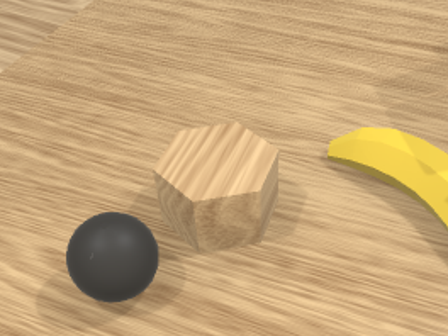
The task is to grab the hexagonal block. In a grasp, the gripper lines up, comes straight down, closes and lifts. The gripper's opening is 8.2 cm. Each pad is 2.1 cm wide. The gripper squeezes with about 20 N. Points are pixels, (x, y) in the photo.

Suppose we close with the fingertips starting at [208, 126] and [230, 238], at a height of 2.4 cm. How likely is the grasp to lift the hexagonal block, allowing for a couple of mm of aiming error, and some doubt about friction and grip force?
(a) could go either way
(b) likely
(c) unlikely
b
